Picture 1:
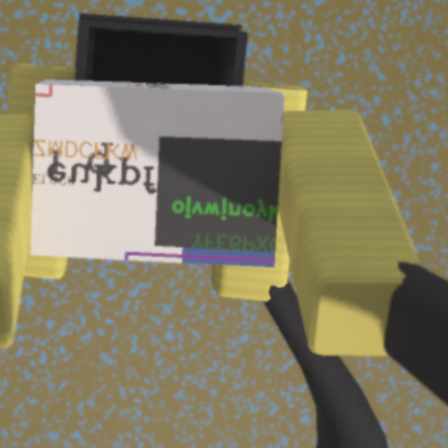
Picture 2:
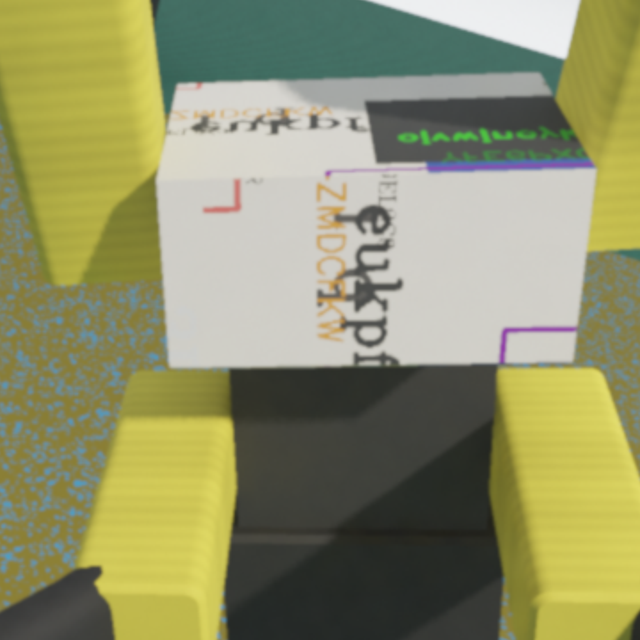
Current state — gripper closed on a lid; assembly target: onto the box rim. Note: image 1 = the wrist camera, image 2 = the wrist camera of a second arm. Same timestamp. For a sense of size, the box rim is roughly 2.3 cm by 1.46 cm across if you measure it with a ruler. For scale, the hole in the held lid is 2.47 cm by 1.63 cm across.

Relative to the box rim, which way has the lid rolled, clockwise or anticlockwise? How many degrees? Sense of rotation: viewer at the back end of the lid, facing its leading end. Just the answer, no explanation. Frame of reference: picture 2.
anticlockwise, 2.6 degrees
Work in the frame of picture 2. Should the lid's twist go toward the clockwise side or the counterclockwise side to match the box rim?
clockwise
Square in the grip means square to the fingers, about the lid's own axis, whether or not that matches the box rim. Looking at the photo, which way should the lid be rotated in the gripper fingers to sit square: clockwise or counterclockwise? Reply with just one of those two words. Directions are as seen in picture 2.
counterclockwise
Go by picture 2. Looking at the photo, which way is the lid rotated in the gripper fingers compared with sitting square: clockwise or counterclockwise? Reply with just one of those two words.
clockwise
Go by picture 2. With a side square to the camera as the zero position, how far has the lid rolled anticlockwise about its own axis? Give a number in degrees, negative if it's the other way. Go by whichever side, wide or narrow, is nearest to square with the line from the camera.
3.8
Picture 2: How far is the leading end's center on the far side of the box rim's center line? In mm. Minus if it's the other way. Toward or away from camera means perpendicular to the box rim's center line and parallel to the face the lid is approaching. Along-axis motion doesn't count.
-10.9
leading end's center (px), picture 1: (150, 159)
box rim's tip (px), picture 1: (158, 78)
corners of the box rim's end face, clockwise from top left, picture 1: (79, 19), (248, 32), (237, 138), (71, 124)
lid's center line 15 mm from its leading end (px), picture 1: (154, 175)
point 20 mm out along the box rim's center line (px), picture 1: (162, 84)
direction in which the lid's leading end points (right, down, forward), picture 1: [0.10, -0.09, 0.99]
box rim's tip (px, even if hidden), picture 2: (360, 278)
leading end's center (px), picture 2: (360, 302)
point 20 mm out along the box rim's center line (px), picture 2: (360, 56)
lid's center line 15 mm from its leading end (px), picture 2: (363, 122)
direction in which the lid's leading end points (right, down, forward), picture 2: [0.05, 0.86, 0.51]
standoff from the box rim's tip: 3.3 mm
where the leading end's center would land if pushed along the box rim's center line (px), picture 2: (360, 338)
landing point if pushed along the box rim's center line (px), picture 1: (150, 157)
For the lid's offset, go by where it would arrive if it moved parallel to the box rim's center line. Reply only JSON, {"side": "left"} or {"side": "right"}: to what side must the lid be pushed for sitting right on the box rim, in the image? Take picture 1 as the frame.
{"side": "right"}
